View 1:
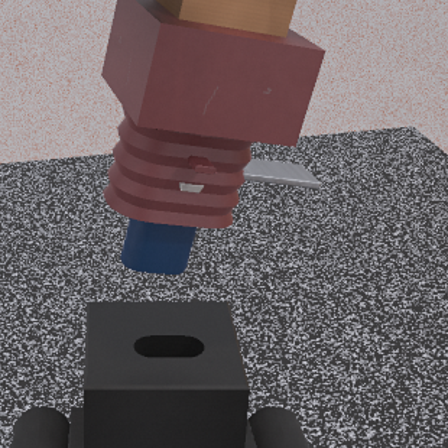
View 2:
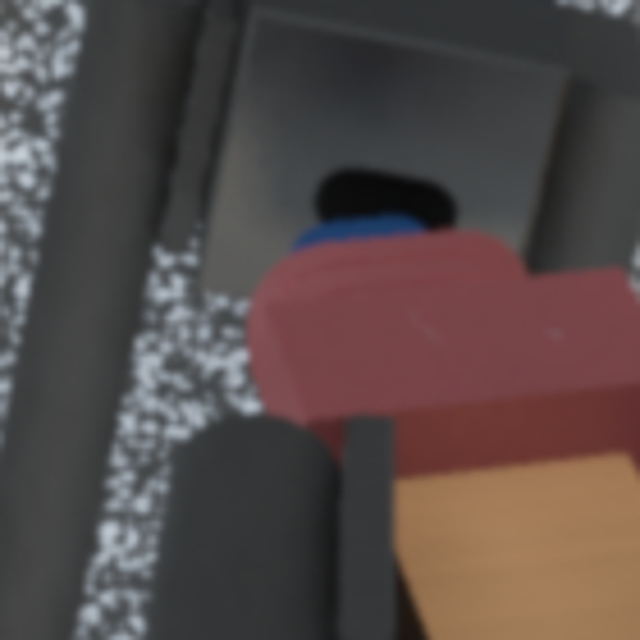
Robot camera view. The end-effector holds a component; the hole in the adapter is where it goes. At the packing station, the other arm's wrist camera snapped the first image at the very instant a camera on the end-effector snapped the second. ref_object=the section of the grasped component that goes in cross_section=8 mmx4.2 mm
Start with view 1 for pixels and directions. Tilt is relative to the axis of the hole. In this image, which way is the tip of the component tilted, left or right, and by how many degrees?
Left, 12 degrees
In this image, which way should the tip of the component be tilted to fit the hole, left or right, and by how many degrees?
Right, 12 degrees
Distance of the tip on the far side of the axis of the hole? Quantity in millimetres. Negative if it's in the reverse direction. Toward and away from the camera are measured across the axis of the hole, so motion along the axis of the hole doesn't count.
2
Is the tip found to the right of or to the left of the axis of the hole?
left
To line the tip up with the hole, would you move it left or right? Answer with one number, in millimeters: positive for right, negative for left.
2
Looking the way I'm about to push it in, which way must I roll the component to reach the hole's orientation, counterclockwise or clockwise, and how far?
Clockwise, 12°.
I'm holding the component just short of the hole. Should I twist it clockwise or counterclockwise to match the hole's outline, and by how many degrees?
Clockwise, 12 degrees.
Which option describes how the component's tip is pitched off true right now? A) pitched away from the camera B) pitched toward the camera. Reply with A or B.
B
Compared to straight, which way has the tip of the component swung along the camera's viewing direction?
Toward the camera
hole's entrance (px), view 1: x=168, y=346
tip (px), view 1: x=152, y=265
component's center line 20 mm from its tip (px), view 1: x=194, y=102
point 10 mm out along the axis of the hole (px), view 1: x=171, y=273
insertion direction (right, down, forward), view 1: [0.00, 0.90, 0.44]
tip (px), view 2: x=358, y=253
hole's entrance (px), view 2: x=386, y=209
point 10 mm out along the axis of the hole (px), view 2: x=388, y=292
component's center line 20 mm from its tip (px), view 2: x=446, y=452
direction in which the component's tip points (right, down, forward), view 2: [-0.20, -0.31, 0.93]
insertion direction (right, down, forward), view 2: [0.01, -0.30, 0.95]
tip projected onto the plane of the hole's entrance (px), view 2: x=358, y=171
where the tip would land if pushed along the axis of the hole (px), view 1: x=150, y=337
